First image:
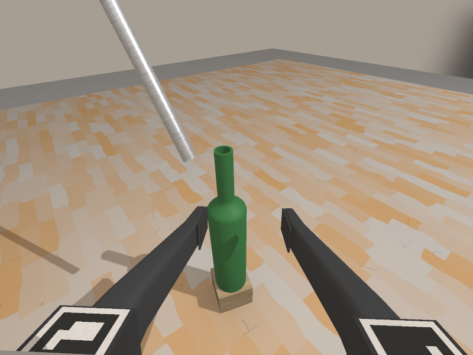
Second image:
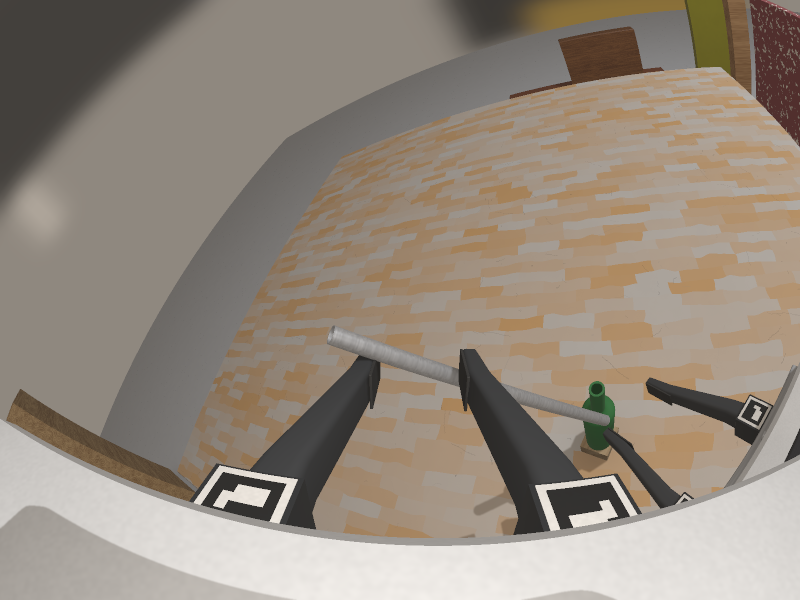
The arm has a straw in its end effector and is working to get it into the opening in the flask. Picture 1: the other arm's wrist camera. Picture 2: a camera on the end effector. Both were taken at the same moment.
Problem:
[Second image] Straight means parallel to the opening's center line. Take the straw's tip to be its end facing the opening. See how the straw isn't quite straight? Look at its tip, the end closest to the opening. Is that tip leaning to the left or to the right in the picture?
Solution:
Right
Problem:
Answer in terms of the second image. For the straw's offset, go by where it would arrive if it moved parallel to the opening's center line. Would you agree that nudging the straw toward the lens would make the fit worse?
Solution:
Yes
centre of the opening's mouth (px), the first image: (223, 150)
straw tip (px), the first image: (190, 159)
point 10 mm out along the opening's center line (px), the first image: (222, 131)
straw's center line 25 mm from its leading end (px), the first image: (160, 101)
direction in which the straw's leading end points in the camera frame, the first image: [0.41, 0.87, 0.26]
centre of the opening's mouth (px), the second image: (596, 388)
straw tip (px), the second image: (605, 420)
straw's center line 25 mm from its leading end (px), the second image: (580, 413)
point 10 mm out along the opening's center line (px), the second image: (596, 382)
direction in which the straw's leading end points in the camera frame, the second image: [0.85, 0.35, 0.39]
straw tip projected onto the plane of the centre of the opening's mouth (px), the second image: (605, 423)
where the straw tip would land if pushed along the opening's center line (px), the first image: (192, 170)
